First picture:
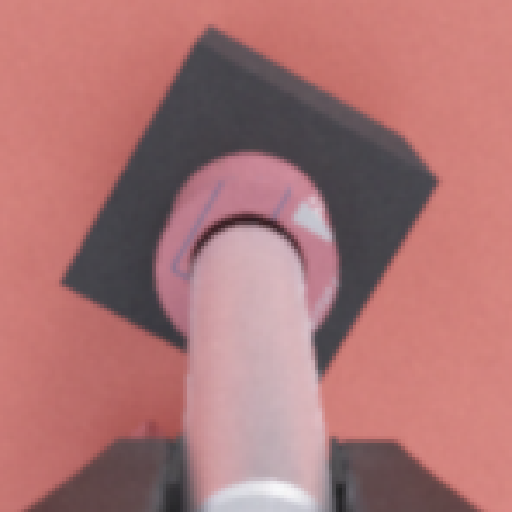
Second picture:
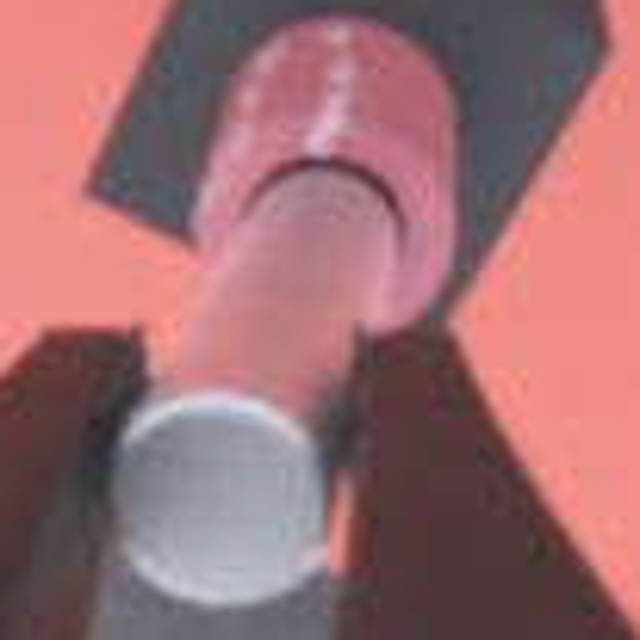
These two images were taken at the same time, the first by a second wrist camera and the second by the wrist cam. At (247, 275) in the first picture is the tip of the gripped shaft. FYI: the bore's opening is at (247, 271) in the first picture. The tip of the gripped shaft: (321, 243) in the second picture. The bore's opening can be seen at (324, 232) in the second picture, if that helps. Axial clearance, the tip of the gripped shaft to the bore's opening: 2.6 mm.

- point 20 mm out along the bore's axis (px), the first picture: (245, 304)
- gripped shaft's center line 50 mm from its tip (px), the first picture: (255, 451)
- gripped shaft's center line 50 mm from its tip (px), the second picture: (256, 407)
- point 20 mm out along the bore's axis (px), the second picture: (310, 320)
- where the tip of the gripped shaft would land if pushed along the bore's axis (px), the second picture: (323, 232)
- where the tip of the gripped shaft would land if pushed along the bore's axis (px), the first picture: (247, 271)
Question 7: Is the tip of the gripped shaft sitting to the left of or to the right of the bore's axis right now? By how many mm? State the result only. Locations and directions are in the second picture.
left, 0.1 mm
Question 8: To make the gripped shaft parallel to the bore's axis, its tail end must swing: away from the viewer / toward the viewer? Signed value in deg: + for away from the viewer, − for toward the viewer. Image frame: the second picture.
9.7
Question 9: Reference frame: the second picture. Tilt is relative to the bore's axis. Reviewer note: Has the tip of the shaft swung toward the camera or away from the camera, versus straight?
The tip has swung 9.7° away from the camera.
